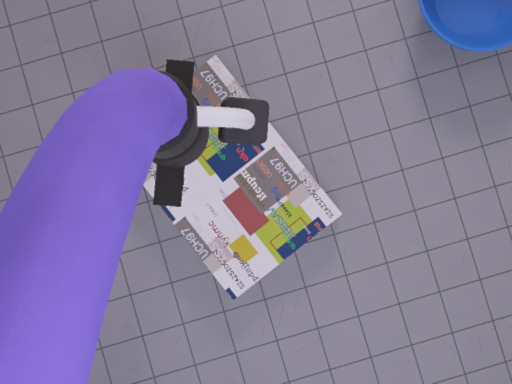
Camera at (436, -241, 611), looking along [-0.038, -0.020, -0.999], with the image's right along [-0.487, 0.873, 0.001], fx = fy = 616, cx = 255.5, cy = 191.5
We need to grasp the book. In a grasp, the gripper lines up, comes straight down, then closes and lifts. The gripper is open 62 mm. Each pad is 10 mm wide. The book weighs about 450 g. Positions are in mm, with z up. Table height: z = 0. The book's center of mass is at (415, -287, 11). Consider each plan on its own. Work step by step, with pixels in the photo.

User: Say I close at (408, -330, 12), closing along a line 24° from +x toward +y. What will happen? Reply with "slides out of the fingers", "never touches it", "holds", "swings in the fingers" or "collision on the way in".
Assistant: Open fingertips: (186, 180) and (192, 117)
Their height above the table: 12 mm
Way in: a finger hits the book at (190, 181).
Answer: collision on the way in

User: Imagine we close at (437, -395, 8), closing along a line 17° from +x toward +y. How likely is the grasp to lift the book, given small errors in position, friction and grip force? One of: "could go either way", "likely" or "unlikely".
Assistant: Open fingertips: (111, 174) and (125, 113)
Their height above the table: 8 mm
Way in: clear.
The fingers overlap it by 13 mm from their tips.
They meet a corner or a slope.
That's too steep for friction to hold.
Answer: unlikely
